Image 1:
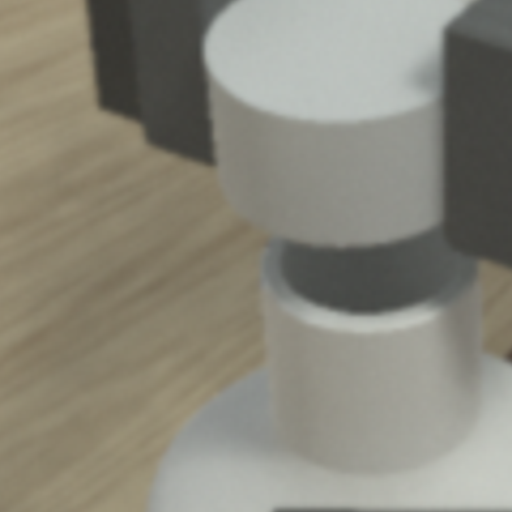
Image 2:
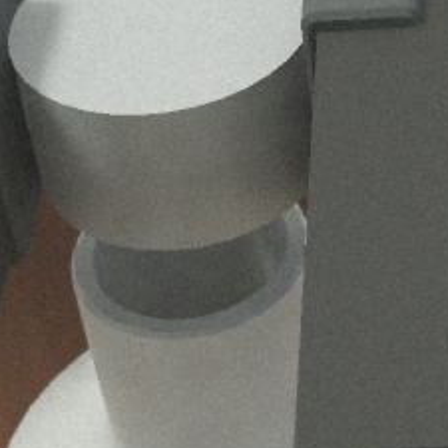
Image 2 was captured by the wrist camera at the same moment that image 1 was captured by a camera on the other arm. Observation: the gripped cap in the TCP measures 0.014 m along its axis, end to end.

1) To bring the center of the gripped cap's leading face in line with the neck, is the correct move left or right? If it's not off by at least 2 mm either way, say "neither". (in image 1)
neither
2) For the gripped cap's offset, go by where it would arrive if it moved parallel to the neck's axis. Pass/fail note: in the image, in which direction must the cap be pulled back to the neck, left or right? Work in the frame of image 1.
Right
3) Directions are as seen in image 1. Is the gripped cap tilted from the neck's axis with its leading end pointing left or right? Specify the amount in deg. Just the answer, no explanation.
right, 1 degree
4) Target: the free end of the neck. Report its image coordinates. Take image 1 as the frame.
(370, 258)
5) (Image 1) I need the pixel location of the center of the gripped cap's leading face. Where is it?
(352, 166)
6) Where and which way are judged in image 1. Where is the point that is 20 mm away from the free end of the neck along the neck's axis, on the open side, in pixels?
(362, 82)
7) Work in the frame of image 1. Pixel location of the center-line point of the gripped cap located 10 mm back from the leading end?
(346, 77)
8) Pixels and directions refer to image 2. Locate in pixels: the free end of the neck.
(190, 246)
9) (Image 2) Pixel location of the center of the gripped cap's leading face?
(187, 151)
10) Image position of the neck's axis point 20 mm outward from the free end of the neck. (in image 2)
(154, 65)
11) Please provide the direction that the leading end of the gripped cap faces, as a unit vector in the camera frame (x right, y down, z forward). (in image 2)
[0.07, 0.80, 0.59]
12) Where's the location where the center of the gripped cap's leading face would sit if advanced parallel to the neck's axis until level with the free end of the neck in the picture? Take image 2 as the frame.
(205, 242)
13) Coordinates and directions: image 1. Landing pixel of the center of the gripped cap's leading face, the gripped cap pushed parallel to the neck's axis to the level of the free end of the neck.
(357, 256)
